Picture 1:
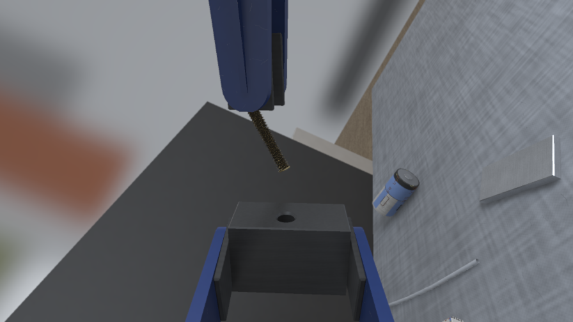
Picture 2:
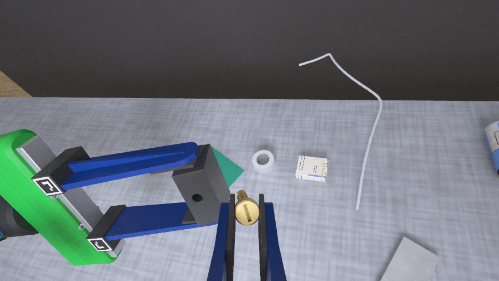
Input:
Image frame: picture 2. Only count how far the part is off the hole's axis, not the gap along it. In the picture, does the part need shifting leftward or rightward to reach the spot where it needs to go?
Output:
It needs shifting leftward.
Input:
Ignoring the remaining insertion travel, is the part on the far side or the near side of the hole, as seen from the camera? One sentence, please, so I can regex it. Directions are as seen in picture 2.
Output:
It is on the near side.
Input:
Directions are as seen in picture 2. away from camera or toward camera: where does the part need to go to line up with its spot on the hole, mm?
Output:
away from camera, 15.1 mm
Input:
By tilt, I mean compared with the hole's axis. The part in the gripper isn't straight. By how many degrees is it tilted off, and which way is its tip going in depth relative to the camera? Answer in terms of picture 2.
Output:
33°, tip away from the camera
